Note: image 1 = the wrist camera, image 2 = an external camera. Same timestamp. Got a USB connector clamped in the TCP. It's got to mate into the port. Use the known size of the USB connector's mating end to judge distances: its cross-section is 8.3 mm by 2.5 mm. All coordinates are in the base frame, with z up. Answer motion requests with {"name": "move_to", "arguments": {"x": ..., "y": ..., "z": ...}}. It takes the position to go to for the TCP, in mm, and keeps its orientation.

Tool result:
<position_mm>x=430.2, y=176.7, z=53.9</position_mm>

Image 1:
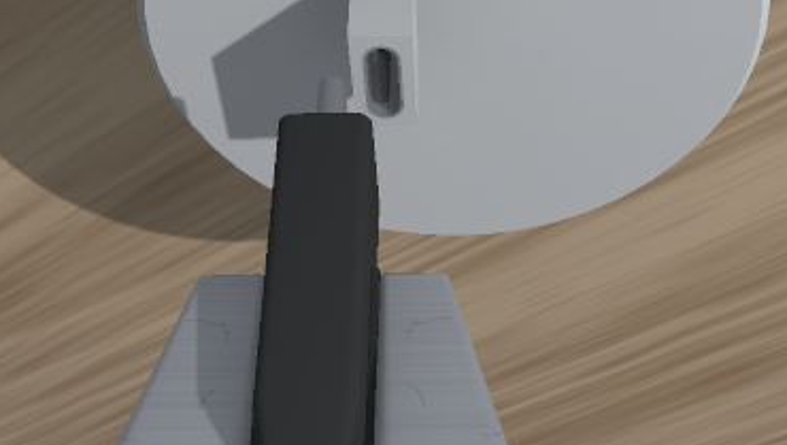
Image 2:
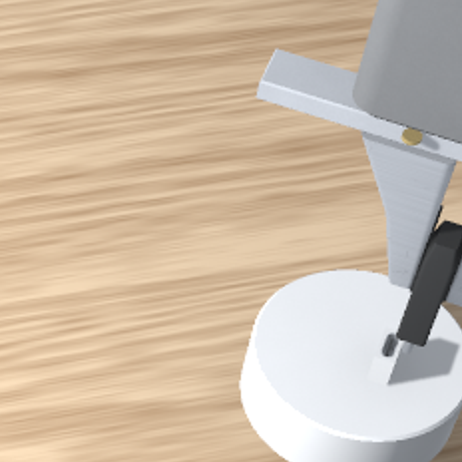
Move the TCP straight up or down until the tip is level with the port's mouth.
{"name": "move_to", "arguments": {"x": 430.2, "y": 176.7, "z": 51.9}}
